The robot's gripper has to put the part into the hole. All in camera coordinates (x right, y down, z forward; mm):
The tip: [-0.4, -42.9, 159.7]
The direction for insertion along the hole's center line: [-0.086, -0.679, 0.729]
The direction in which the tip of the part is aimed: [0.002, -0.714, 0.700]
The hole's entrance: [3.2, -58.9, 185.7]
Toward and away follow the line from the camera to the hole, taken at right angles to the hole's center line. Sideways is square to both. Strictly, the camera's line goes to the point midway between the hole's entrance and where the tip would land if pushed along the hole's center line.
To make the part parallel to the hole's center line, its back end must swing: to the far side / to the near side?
near side
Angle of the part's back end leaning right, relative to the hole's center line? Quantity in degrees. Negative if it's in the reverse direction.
-5
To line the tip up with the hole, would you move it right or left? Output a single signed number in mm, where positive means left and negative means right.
-5.0
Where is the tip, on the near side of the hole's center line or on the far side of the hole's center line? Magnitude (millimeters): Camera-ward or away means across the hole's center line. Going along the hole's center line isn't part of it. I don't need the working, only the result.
near side, 7.1 mm
